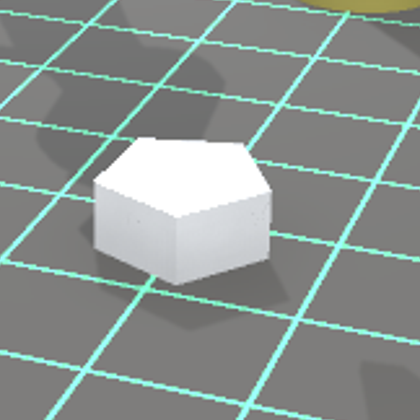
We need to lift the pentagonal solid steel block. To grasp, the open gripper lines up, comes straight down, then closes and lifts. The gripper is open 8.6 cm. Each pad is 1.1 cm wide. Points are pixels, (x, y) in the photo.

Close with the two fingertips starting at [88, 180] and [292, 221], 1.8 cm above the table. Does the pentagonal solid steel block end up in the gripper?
Yes.
